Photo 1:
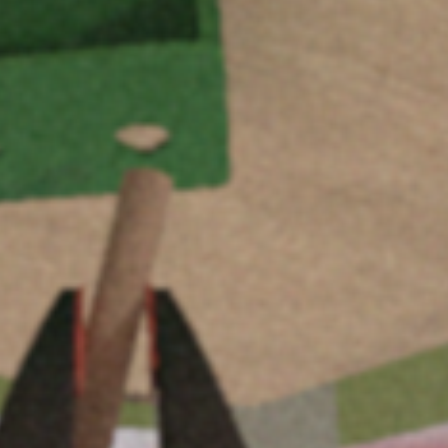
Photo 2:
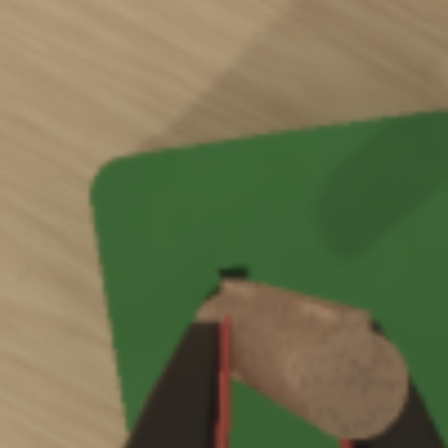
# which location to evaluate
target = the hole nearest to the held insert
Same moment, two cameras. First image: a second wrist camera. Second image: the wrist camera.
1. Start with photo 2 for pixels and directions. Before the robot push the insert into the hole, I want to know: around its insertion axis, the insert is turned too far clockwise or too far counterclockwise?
Too far clockwise
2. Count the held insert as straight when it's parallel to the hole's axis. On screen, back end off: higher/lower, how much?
Higher, 2°
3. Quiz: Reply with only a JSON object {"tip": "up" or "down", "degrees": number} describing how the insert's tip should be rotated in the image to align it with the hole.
{"tip": "up", "degrees": 2}
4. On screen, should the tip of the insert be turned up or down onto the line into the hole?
up
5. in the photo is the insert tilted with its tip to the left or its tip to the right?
left
